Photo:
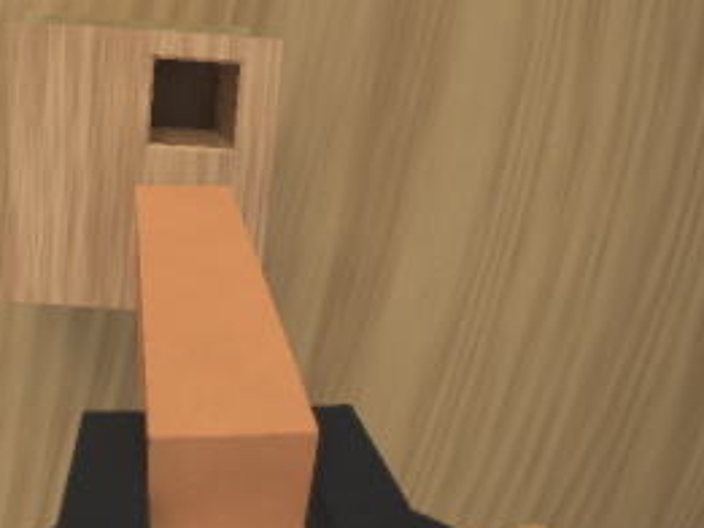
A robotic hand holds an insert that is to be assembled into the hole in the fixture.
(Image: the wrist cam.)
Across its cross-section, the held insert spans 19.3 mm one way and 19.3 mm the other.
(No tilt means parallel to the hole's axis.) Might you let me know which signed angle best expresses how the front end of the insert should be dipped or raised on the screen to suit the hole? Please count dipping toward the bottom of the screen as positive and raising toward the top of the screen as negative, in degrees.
+9°

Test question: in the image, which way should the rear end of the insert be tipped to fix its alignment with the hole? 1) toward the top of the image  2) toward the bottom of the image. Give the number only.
1

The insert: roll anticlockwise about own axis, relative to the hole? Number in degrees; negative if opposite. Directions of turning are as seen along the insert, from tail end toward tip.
4

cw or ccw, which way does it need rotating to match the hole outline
cw

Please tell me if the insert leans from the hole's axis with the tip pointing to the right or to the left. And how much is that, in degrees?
right, 1°

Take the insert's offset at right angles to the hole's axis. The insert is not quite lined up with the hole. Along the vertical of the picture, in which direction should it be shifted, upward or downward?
Upward

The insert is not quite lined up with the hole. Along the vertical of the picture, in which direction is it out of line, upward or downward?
Downward

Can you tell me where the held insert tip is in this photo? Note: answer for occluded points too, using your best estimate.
[181, 229]

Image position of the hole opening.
[194, 104]

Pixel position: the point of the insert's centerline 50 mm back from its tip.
[204, 354]

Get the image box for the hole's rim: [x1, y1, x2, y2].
[148, 58, 240, 149]

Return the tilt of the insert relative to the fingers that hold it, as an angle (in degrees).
0°

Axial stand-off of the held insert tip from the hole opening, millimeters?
Can't tell exactly from nearly end-on: about 9 to 28 mm. A side view would help.

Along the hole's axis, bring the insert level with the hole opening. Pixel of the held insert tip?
[175, 209]

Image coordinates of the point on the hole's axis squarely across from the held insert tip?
[204, 112]
